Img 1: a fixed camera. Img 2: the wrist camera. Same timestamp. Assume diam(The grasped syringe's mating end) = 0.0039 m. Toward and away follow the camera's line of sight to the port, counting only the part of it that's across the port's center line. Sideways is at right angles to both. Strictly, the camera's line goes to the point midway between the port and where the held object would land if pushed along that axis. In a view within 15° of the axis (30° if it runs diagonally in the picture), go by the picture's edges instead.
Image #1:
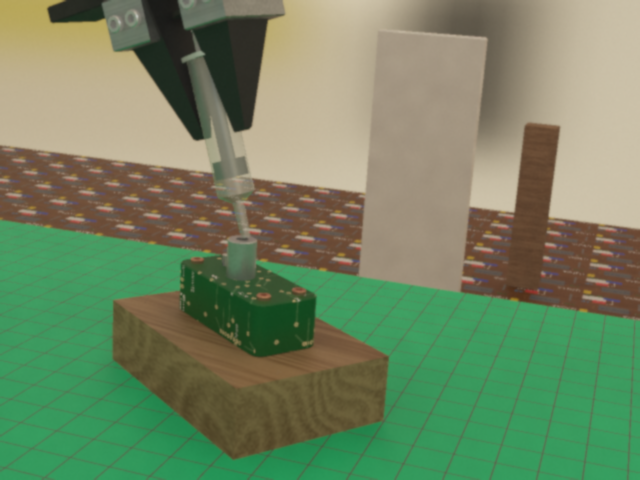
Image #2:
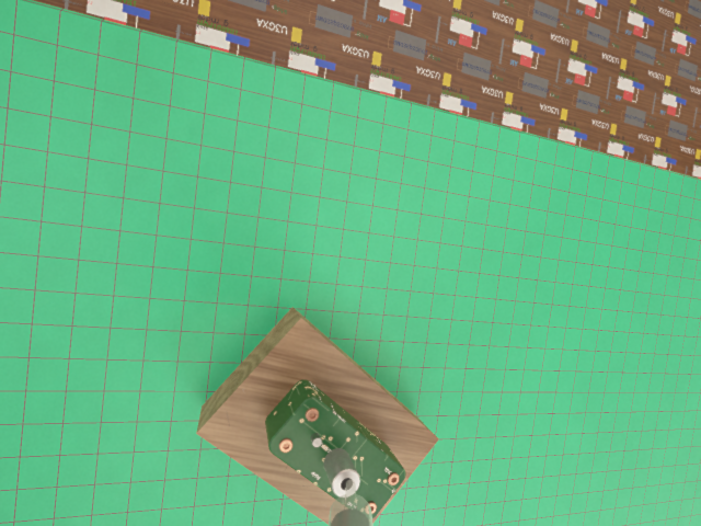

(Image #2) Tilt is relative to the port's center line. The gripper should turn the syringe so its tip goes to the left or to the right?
So the tip goes to the left.
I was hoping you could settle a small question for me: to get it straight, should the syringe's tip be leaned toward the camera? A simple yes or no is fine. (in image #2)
Yes
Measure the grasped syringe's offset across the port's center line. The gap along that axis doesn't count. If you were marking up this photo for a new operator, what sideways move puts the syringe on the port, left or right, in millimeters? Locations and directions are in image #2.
Left, 1.2 mm
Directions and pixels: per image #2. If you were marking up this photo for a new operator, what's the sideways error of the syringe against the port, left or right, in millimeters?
Right, 1.2 mm
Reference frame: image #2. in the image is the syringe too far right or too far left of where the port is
too far right
